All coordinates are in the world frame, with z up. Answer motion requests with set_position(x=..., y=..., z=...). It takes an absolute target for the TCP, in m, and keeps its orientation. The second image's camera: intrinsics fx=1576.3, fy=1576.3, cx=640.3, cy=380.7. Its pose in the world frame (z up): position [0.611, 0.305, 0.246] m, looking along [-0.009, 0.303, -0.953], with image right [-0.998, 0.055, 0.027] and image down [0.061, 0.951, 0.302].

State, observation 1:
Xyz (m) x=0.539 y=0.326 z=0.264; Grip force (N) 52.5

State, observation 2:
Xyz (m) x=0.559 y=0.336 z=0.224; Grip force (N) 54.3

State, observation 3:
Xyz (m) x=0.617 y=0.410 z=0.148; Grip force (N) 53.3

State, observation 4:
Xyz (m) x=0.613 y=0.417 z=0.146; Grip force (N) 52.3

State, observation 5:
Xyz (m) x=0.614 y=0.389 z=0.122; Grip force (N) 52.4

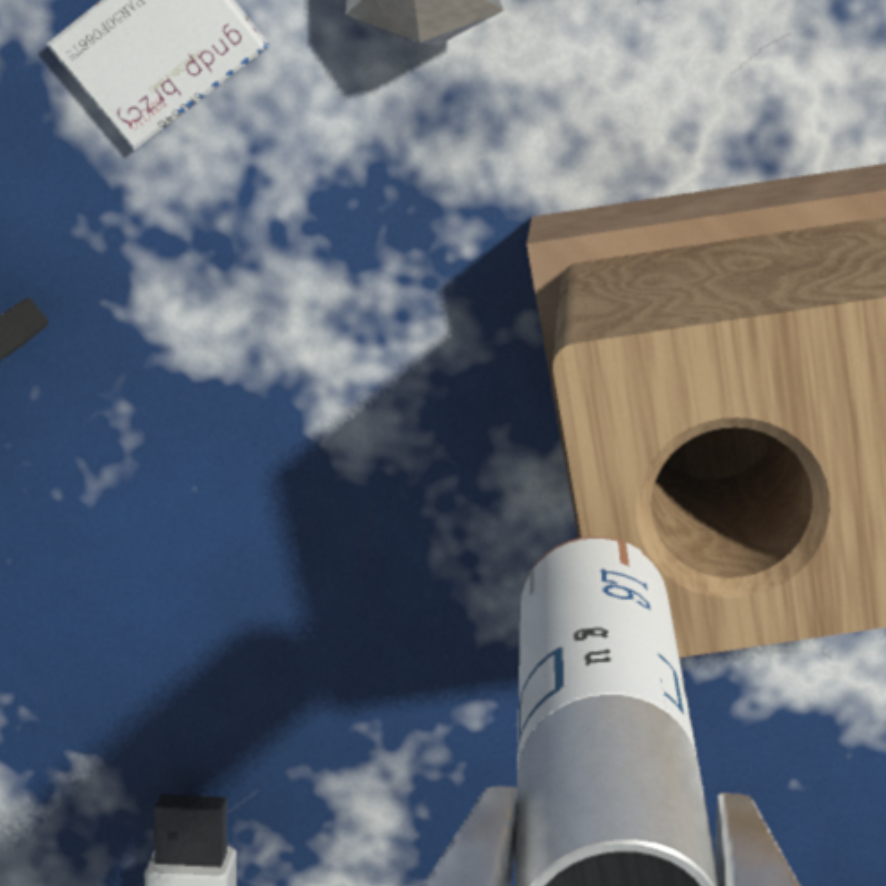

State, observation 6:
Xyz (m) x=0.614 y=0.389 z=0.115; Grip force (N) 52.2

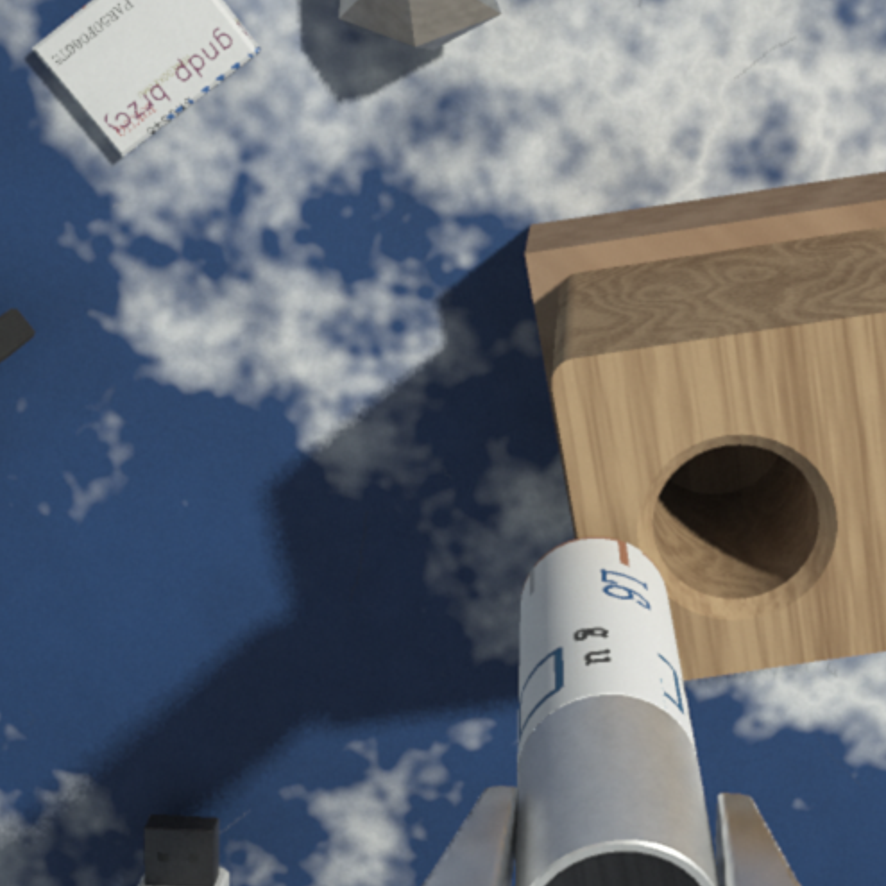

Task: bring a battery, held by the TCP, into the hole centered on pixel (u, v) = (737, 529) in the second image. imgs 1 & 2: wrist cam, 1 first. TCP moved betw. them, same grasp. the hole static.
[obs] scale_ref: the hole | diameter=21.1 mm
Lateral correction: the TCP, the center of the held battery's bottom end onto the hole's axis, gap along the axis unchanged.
set_position(x=0.596, y=0.381, z=0.115)
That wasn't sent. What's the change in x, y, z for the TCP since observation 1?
x=0.075 y=0.063 z=-0.149
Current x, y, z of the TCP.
x=0.614 y=0.389 z=0.115
